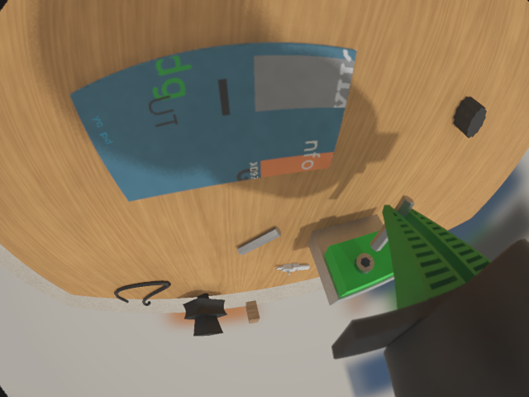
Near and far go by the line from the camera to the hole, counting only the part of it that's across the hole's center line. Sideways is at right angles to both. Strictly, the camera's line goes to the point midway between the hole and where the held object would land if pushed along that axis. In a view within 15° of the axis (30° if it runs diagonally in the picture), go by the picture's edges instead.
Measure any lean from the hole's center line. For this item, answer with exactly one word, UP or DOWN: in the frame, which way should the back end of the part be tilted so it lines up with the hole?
DOWN
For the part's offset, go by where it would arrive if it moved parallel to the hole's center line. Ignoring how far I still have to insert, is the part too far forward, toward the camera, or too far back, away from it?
It's too far forward.
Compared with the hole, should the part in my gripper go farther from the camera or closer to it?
It should go farther from the camera.
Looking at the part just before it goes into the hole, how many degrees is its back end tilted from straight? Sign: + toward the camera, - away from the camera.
-18.5°
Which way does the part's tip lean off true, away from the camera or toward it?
Toward
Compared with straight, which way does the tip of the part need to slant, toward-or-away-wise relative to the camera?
Away from the camera
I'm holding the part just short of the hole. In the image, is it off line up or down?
up
